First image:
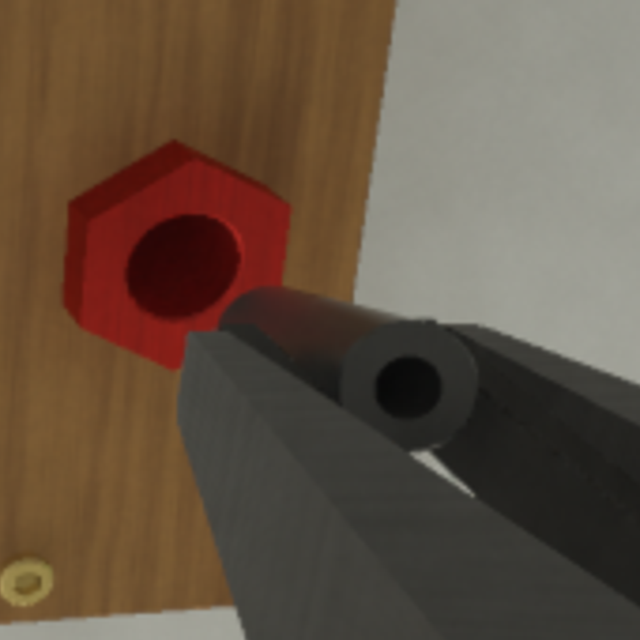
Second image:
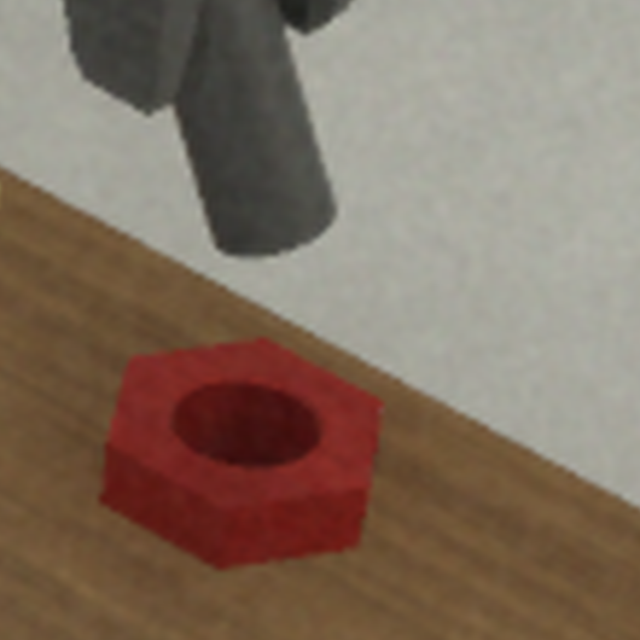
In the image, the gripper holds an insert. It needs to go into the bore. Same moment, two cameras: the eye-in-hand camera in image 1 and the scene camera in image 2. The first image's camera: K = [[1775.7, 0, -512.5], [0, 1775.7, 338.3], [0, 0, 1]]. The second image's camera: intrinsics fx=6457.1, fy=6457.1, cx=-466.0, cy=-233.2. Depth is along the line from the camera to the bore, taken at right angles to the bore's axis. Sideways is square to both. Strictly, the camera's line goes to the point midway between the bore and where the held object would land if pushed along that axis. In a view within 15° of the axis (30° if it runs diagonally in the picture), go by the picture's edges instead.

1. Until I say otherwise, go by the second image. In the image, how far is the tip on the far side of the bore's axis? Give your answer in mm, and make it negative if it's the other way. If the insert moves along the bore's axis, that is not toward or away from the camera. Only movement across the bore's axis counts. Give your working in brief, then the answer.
The second image: tip at (274,224), bore at (245,421)
The first image: tip at (271,339), bore at (184,268)
Let g be the gap along the axis, d the offset away from the second image's camera, and s the offset to the right in the second image
s ≈ 0.3 mm
In the second image it looks 11.9 mm out along the axis: 0.81 g + 0.58 d = 11.9
In the first image it looks 0.8 mm across the axis (right is positive): 0.99 d - 0.16 s = 0.8
Solving: g = 14.1 mm, d = 0.9 mm
Answer: 0.9
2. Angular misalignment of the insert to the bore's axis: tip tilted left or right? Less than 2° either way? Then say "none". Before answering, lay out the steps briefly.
Tip at (274,224)
10 mm back along its center line: (232,80)
If it were straight, that would be at (292,85)
The difference has a component of 60.0 px left
At about 16.94 px/mm, that's 60.0 / 16.94 = 3.5 mm
Its back end leans asin(3.5 / 10) = 20° that way, so its tip points right
Answer: Right
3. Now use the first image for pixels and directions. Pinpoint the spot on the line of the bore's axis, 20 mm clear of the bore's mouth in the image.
(294,380)
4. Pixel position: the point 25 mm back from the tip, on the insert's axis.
(398,384)
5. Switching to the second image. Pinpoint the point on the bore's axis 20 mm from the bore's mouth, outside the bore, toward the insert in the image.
(280,148)
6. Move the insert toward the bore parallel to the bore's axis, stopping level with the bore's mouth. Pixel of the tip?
(251,413)
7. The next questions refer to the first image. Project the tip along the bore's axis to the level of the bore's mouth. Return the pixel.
(196,264)
